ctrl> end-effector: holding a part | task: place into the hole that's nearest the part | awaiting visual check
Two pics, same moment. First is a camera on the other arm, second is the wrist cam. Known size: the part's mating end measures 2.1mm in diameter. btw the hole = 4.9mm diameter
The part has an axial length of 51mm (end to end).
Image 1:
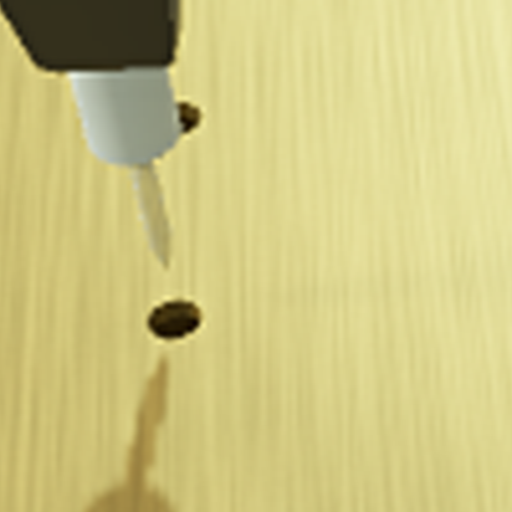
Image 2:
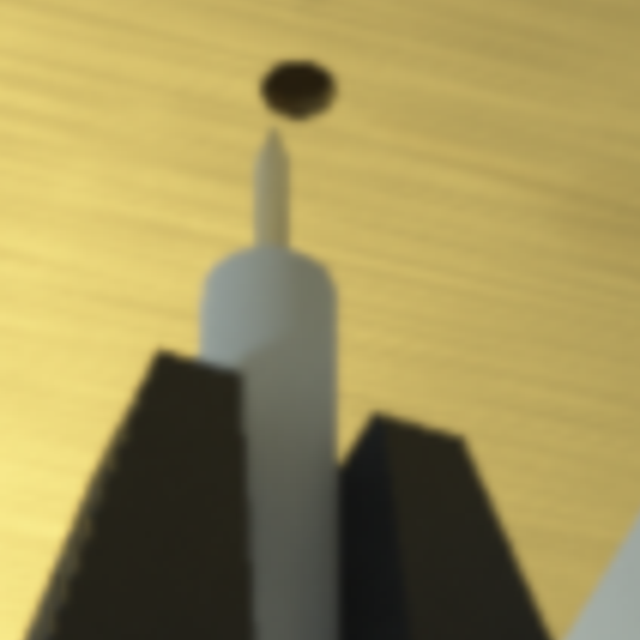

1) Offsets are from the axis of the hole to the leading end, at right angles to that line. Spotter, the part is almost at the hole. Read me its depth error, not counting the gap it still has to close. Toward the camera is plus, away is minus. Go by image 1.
-1.5 mm
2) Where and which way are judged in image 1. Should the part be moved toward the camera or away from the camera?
toward the camera
